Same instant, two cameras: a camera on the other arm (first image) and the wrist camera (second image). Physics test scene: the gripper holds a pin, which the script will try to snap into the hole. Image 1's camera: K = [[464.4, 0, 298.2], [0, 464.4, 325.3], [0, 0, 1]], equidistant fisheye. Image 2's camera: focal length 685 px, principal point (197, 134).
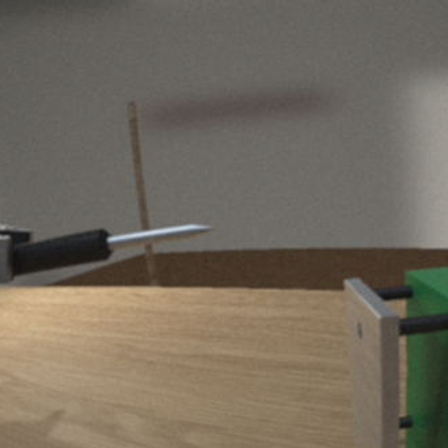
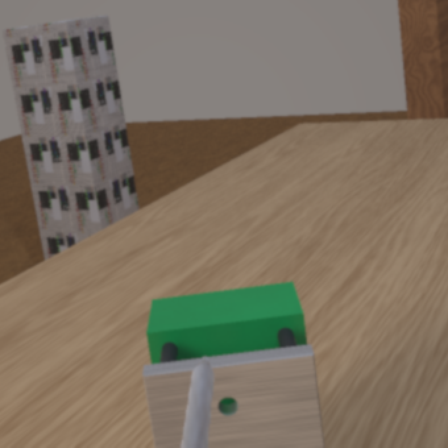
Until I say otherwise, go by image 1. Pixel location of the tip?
(214, 228)
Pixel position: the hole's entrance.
(359, 331)
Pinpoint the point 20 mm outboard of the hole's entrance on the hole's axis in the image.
(297, 338)
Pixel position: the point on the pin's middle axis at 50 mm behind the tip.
(62, 251)
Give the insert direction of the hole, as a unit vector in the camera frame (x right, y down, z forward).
[0.99, -0.12, 0.08]
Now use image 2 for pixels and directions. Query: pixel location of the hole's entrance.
(228, 406)
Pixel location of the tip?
(205, 358)
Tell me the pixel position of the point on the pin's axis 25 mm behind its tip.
(195, 436)
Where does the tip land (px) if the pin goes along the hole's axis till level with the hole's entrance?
(204, 278)
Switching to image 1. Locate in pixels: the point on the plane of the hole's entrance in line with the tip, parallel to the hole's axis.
(352, 214)
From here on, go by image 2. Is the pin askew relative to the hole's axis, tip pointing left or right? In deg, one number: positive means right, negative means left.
4
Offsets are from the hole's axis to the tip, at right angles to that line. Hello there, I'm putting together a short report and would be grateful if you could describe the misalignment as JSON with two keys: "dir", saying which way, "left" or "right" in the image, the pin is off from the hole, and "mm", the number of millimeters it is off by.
{"dir": "left", "mm": 4.8}
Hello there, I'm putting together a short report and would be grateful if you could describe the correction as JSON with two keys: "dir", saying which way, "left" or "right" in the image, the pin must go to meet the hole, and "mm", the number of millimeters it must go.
{"dir": "right", "mm": 4.8}
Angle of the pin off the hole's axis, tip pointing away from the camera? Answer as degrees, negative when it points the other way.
-1
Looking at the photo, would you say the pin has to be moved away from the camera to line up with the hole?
Yes
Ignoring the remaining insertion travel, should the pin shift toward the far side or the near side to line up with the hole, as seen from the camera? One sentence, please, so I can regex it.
It should shift toward the far side.
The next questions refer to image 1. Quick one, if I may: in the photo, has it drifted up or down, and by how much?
Up, 36.3 mm
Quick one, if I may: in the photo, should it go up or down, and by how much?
Down, 36.3 mm
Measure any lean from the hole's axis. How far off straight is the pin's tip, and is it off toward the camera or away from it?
4°, toward the camera
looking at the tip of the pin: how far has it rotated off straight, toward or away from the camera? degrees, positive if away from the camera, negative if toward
-4°
